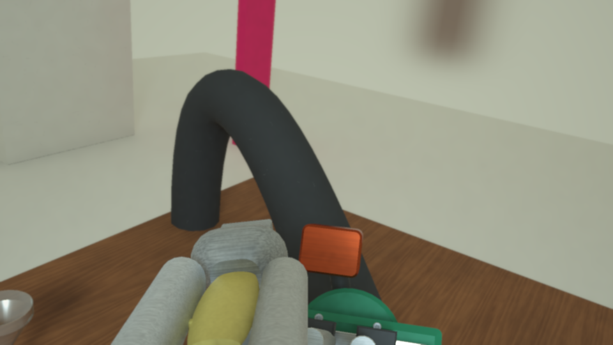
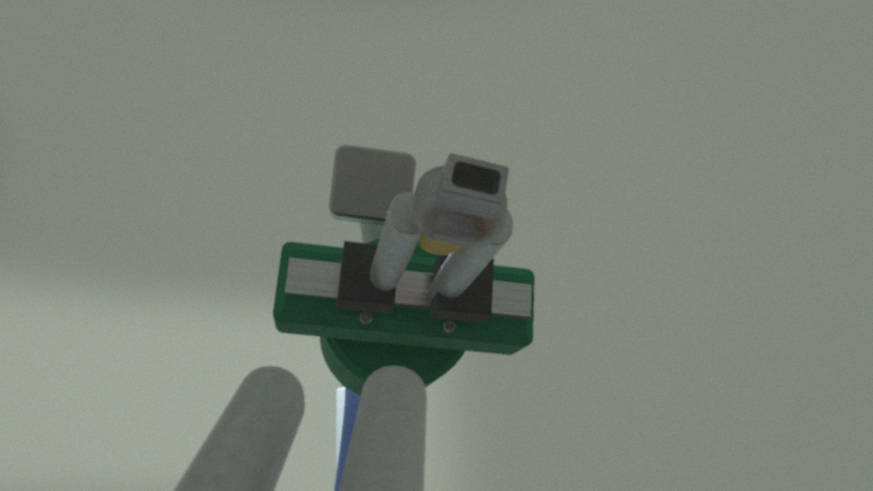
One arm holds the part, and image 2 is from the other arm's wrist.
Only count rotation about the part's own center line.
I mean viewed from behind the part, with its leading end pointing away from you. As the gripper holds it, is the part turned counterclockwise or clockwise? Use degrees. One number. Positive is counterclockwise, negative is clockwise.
6.5
